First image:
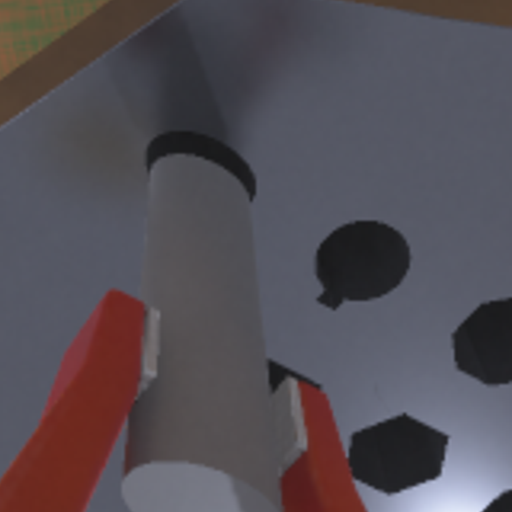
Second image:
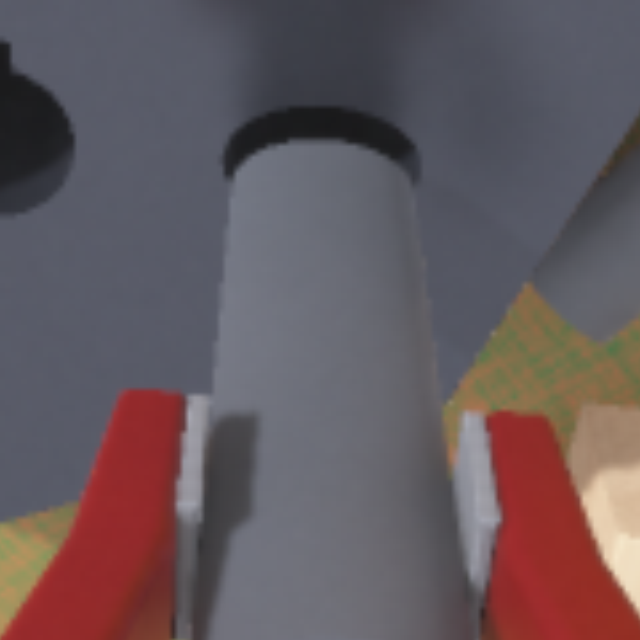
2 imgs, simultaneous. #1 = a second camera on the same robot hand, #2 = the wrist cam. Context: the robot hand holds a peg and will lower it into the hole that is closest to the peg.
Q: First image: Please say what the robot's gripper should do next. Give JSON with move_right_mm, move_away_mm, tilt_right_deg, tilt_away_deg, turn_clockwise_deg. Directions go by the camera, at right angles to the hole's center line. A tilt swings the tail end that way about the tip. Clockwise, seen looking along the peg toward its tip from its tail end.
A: {"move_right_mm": 0.1, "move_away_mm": -0.2, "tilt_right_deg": 0, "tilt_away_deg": 0, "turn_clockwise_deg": 0}
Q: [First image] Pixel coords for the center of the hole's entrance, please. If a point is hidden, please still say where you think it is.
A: (201, 173)
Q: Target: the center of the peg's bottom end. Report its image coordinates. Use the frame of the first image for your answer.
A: (200, 190)
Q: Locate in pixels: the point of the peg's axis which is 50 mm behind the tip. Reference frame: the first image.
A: (202, 339)
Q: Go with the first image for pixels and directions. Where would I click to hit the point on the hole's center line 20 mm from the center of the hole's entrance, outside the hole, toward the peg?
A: (201, 220)
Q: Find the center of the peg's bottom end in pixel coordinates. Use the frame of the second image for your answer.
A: (322, 189)
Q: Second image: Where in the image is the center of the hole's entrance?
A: (322, 165)
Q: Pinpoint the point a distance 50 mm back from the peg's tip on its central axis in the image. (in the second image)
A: (327, 430)
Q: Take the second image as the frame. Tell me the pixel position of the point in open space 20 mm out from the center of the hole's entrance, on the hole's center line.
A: (323, 241)
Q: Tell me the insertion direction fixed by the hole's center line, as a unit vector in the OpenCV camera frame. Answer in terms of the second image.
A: [-0.01, -0.45, 0.89]
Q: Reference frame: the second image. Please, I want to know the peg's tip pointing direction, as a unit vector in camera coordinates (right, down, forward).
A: [-0.01, -0.45, 0.89]
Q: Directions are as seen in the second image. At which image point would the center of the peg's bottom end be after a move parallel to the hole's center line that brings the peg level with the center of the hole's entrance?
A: (322, 163)
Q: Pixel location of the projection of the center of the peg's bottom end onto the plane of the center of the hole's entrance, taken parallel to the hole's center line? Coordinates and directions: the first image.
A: (200, 174)
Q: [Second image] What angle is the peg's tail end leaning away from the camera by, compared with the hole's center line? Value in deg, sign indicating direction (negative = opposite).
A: 0
